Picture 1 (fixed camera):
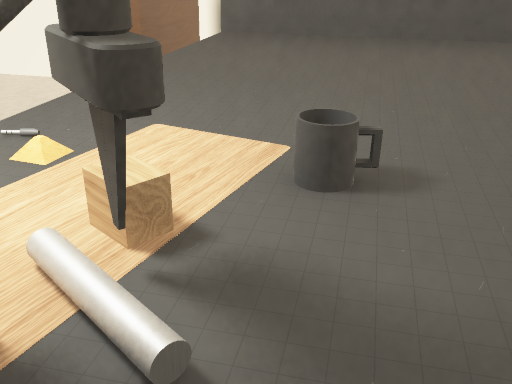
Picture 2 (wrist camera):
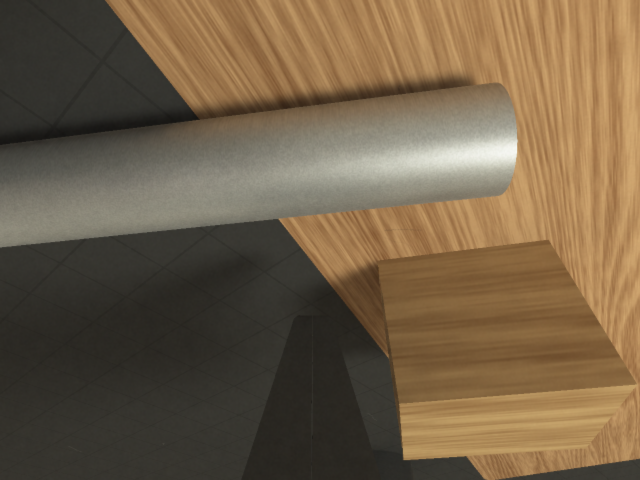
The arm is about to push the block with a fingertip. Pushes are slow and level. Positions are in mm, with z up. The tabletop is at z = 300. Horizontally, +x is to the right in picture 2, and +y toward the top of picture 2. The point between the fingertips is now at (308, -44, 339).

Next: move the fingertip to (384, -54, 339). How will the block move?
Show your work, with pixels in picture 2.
The push goes from (312, 319) to (537, 334).
In picture 2, it goes mostly right.
The center of mass is at (476, 349). Projected to the push's height, it's at (483, 370).
The push's line passes above the center of mass.
Pushing right, above the center of mass, turns it clockwise.
Answer: It slides, and turns clockwise by about 10° (seen from above).

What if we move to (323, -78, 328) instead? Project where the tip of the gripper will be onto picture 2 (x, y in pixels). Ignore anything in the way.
(351, 345)
